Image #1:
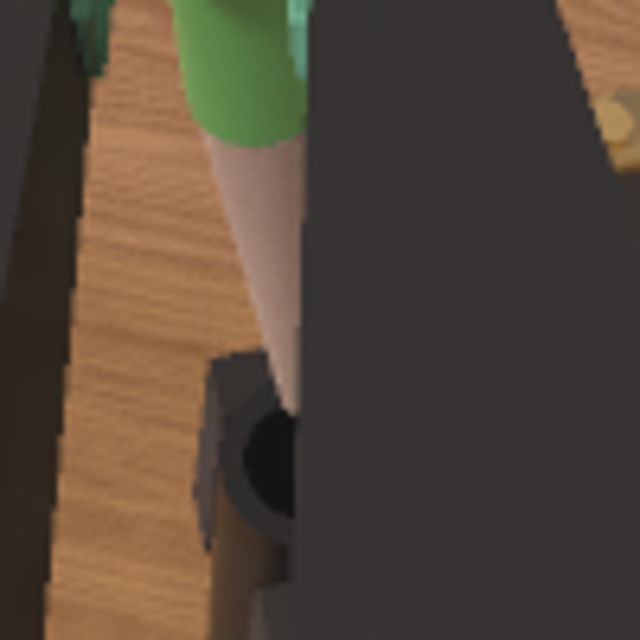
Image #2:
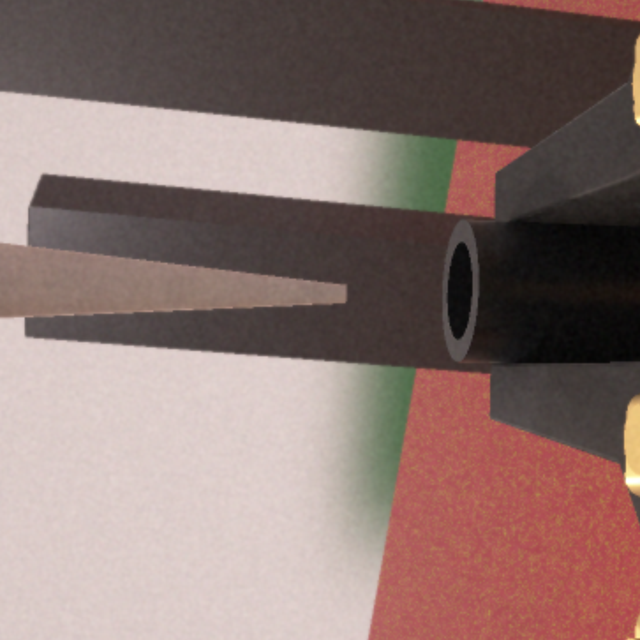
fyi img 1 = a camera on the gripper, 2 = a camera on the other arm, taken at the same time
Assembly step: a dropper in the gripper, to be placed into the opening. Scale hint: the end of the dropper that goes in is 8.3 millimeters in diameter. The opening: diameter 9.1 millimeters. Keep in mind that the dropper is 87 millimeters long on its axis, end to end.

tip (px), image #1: (293, 402)
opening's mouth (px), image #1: (300, 460)
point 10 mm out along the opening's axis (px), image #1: (308, 395)
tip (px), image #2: (346, 294)
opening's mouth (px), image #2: (459, 291)
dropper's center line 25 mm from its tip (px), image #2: (75, 283)
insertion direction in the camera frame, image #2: [0.99, 0.02, 0.14]
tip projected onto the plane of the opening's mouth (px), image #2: (455, 297)
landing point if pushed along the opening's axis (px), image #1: (286, 470)
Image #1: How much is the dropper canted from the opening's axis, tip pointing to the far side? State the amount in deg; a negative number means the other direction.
1
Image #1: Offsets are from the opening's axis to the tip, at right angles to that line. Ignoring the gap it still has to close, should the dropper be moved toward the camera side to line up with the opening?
No
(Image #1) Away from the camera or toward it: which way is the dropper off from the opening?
toward
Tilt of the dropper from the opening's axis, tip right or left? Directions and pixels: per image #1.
right
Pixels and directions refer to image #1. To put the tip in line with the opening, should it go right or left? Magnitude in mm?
right, 1.0 mm
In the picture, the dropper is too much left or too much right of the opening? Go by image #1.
Too much left
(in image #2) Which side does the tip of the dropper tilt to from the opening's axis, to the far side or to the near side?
near side
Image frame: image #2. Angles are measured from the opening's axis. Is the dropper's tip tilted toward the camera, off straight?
Yes.
